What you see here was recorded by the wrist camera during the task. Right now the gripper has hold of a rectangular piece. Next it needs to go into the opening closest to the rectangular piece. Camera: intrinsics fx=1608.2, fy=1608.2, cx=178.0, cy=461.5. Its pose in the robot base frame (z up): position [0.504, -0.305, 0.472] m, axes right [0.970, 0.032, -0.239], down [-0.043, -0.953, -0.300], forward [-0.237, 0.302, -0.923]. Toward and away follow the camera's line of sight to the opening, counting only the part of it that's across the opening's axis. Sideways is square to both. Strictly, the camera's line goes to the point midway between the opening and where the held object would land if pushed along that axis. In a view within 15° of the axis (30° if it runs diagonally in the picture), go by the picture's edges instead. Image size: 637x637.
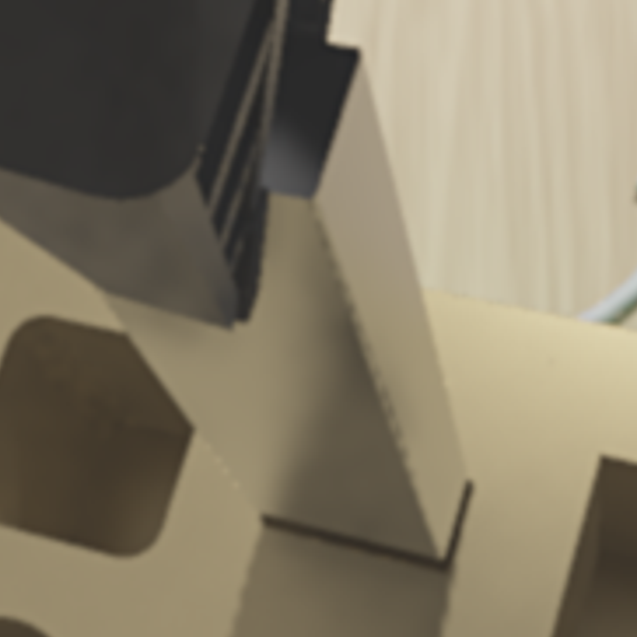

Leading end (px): x=358, y=490
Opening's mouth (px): x=365, y=503
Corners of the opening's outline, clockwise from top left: x=286, y=438, x=473, y=482, x=447, y=572, x=259, y=523
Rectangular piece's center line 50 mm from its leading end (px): x=313, y=396
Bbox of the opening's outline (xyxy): [259, 438, 473, 572]
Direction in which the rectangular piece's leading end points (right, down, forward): [0.24, 0.30, 0.92]
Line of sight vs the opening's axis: 18°
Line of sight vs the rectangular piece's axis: 18°
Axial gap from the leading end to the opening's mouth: 8 mm
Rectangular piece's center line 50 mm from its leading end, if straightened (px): x=313, y=396
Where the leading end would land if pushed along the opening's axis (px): x=365, y=503

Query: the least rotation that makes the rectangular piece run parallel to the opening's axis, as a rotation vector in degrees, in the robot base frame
[0, 0, 0]

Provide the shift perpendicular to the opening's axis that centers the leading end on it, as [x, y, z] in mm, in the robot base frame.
[0.0, 0.0, 0.0]

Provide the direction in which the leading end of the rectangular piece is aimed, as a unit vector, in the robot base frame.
[0.00, 0.00, -1.00]
